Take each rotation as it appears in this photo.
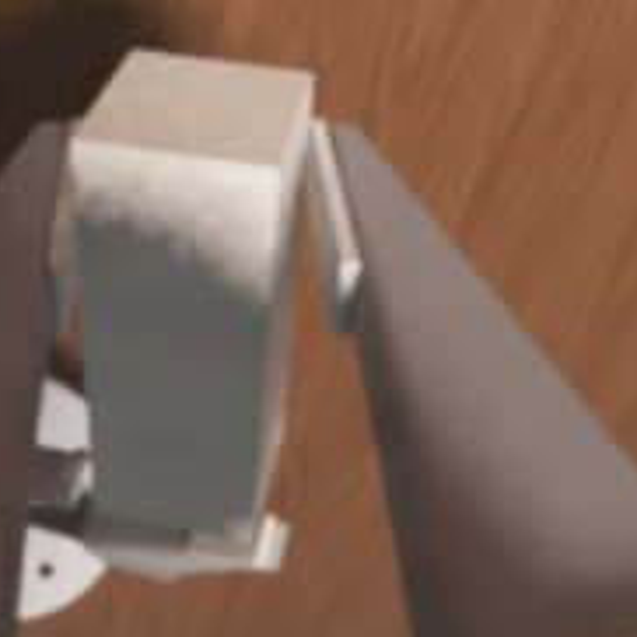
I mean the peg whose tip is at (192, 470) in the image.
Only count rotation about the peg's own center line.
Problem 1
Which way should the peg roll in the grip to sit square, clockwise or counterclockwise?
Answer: counterclockwise
